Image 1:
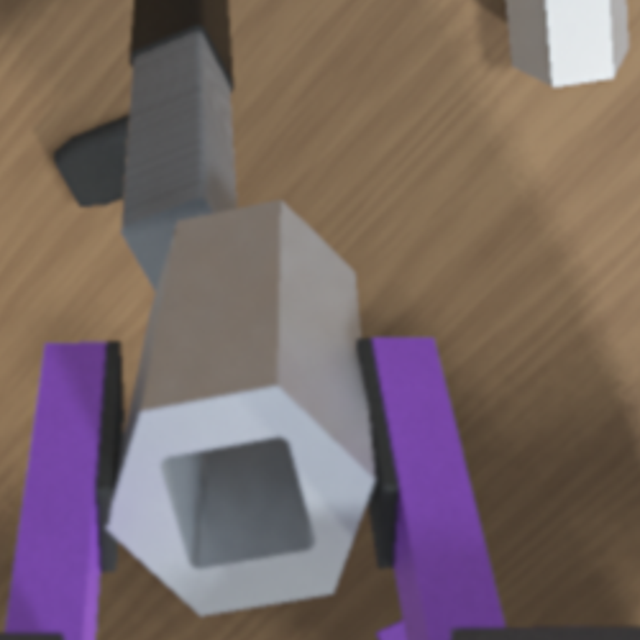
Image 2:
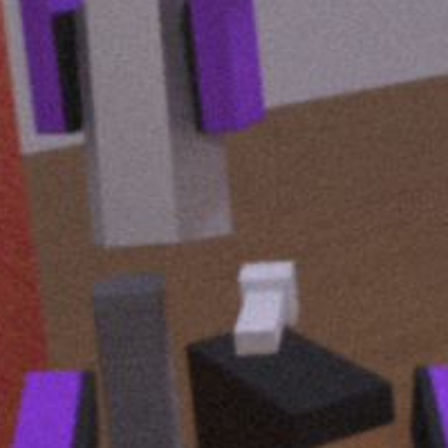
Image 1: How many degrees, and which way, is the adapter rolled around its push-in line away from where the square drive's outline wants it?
10° clockwise.

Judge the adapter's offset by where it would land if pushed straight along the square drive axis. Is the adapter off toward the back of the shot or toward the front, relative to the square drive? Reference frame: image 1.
Toward the back

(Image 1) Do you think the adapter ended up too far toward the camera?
No

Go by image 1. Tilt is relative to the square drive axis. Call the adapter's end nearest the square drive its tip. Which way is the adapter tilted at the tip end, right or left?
Right

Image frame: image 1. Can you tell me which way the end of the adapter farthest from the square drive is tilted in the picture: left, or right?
Left

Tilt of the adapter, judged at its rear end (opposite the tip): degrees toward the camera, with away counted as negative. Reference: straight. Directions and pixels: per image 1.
10°

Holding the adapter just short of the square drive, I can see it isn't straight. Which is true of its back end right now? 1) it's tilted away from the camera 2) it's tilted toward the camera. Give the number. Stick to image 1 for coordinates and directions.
2

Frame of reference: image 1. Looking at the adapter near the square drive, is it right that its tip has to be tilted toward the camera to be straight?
Yes

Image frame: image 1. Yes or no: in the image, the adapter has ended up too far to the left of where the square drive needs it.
No

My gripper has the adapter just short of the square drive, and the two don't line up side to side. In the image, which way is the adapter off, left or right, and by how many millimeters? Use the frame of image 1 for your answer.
Right, 9.1 mm

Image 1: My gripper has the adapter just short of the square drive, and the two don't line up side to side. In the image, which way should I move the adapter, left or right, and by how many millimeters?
Left, 9.1 mm
